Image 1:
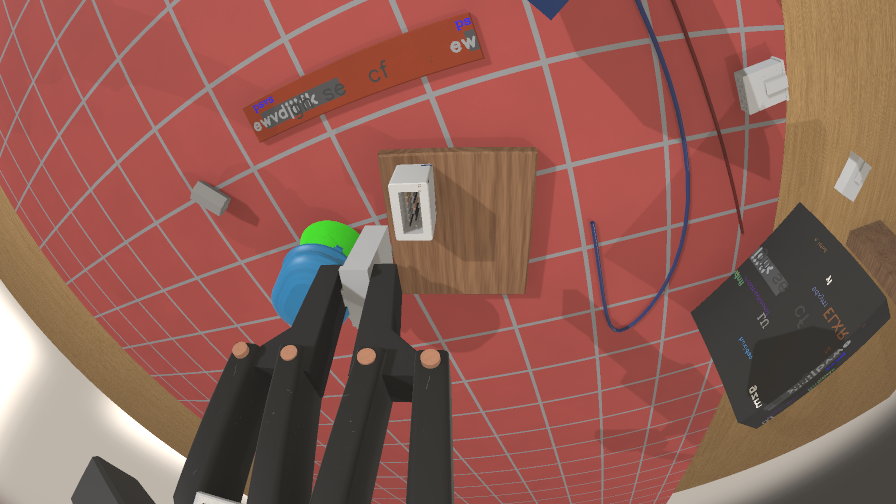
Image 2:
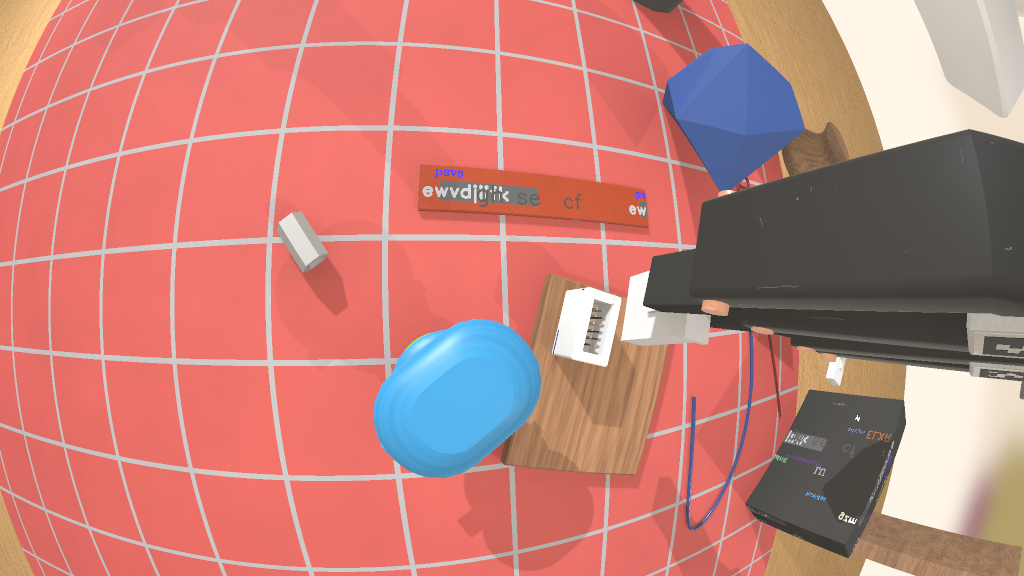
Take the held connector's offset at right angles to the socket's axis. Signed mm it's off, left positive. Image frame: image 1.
7.6 mm
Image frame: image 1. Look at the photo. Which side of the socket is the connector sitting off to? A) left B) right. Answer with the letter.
A
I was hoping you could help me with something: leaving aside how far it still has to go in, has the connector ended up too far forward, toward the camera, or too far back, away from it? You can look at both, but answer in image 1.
forward
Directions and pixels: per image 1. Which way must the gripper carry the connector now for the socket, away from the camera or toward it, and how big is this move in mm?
Away from the camera, 2.0 mm.
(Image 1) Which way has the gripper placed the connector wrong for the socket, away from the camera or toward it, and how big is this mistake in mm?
Toward the camera, 2.0 mm.
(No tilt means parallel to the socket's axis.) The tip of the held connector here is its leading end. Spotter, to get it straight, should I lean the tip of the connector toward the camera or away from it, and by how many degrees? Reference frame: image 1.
Toward the camera, 4.7°
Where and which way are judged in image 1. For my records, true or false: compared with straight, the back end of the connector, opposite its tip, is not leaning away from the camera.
True
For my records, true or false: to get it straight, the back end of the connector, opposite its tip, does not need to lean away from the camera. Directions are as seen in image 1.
False
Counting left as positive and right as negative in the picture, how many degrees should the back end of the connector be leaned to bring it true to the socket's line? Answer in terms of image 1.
-2.6°
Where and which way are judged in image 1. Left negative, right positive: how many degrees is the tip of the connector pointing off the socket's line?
2.6°
